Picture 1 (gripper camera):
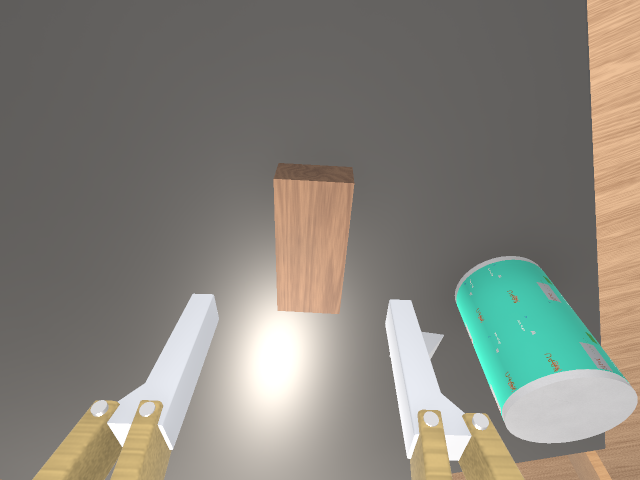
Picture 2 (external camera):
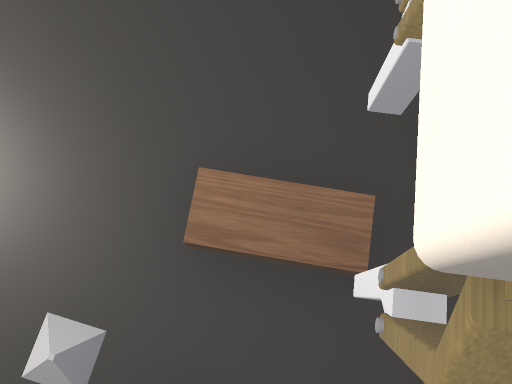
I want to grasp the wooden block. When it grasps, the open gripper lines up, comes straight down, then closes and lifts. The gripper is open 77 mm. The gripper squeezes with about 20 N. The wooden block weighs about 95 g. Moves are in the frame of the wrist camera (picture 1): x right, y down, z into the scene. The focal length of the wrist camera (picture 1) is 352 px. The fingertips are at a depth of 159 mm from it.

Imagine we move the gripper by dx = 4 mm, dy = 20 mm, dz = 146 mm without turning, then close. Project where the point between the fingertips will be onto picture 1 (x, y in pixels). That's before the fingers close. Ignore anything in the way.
(315, 299)

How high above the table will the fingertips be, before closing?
10 mm

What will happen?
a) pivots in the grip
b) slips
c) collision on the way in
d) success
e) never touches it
d
